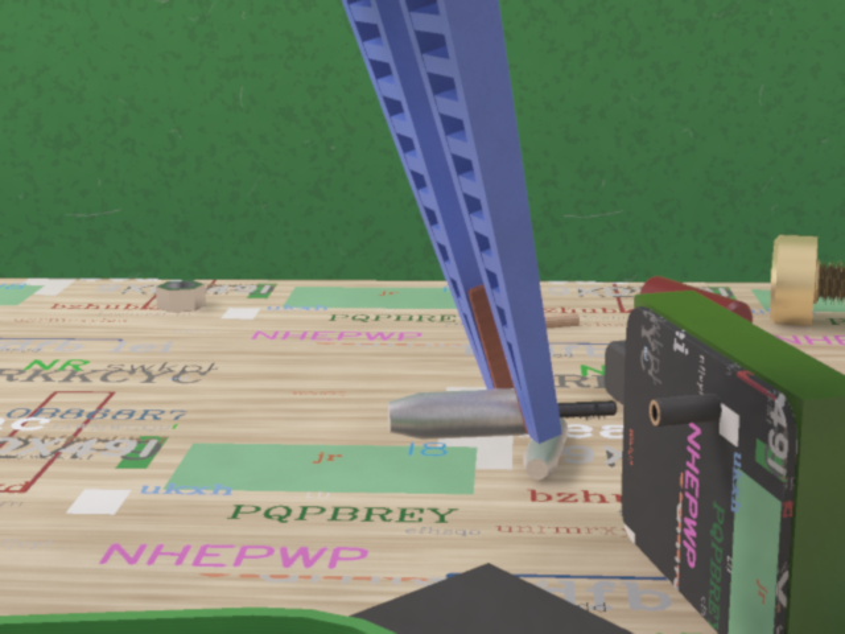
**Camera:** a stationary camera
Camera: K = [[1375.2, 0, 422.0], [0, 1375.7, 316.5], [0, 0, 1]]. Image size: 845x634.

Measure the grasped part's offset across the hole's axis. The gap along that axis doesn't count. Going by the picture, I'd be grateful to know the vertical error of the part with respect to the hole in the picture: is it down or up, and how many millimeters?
Up, 2 mm
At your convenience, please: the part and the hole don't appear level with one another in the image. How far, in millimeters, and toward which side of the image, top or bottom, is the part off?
Toward the top, 2 mm
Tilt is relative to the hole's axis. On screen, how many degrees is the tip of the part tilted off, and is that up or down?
3°, down
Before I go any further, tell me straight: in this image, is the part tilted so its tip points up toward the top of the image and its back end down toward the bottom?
No
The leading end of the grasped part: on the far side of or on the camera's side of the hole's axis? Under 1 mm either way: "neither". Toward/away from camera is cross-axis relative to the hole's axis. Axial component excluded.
camera's side
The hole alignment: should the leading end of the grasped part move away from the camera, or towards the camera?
away
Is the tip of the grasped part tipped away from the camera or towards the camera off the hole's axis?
towards
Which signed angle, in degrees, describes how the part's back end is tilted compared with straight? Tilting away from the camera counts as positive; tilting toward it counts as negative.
+8°
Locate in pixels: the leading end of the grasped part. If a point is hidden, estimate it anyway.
(615, 408)
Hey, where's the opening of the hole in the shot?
(654, 412)
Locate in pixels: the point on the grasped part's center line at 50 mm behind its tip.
(391, 417)
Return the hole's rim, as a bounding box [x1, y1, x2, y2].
[651, 404, 658, 421]
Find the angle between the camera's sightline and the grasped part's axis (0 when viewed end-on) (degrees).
78 degrees
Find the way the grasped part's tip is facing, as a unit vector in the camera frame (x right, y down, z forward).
[1.00, -0.03, 0.08]
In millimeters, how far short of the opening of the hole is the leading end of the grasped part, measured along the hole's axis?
11 mm
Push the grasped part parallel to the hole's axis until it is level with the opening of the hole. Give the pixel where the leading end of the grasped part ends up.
(660, 404)
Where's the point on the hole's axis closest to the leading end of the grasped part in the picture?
(610, 416)
